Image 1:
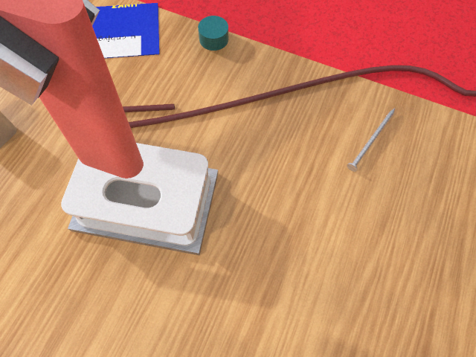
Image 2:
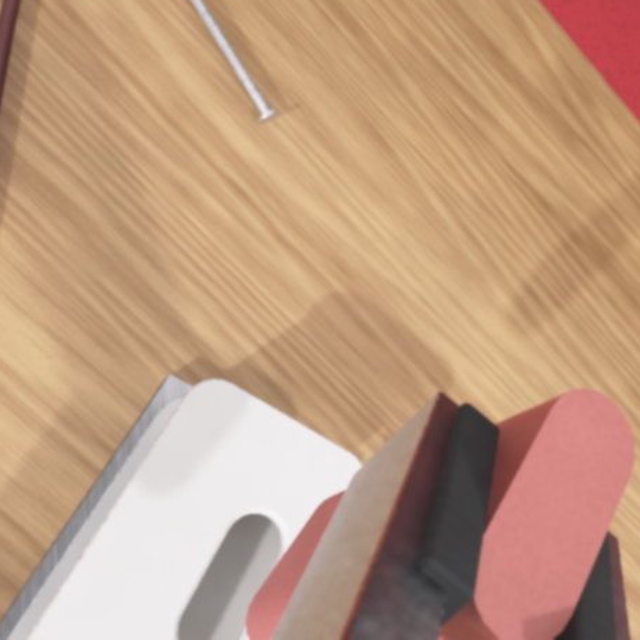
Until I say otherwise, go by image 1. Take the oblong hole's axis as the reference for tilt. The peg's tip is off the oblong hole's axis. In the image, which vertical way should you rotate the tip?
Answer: Up
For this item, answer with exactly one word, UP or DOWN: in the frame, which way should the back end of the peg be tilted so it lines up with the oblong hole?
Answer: DOWN
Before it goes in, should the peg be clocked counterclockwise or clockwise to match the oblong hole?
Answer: counterclockwise
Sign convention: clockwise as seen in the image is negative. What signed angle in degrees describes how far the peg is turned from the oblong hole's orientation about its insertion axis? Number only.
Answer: -10
